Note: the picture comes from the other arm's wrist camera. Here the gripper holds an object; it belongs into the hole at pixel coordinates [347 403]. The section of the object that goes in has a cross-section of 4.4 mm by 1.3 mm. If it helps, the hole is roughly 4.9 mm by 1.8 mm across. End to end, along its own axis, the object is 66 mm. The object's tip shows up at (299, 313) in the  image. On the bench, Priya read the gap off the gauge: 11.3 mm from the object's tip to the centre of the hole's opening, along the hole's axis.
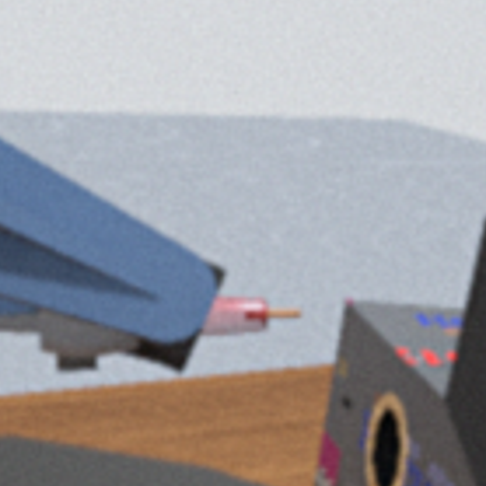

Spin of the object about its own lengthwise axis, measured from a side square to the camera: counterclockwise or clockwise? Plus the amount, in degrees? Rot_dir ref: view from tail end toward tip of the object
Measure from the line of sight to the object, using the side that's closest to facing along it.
Unclear from this view: probably between 12 deg clockwise and 50 deg counterclockwise. I'd look again from closer, or from another side.
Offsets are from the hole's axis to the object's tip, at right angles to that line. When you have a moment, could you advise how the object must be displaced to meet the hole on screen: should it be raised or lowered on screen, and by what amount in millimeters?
Lowered, 14.6 mm
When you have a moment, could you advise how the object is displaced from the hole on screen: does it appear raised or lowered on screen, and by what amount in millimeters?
Raised, 14.6 mm
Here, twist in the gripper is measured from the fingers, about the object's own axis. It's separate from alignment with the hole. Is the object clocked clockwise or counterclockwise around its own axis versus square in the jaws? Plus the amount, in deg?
Hard to tell from this view: probably between 69 deg clockwise and 6 deg clockwise. I'd look again from closer, or from another side.
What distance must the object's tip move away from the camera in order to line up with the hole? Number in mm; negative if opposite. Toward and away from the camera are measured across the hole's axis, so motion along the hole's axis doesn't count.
5.5
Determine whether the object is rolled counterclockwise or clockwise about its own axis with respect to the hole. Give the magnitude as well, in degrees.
Can't tell exactly from this view: somewhere between 21 deg clockwise and 42 deg counterclockwise. A closer look or another angle would help.
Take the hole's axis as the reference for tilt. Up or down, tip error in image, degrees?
Up 6°
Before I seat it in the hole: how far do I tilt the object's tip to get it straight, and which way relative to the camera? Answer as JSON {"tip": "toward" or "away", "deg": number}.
{"tip": "away", "deg": 5}
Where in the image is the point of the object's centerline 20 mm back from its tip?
(181, 317)
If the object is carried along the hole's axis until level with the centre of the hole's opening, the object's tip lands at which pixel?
(363, 318)
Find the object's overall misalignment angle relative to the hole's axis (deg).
8
